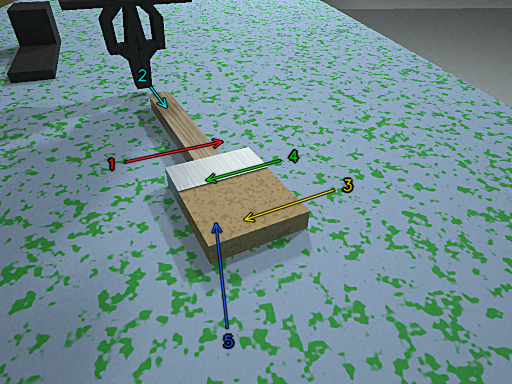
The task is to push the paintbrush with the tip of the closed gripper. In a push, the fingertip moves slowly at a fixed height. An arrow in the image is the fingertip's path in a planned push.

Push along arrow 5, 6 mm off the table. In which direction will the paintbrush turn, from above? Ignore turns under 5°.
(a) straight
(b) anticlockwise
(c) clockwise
a
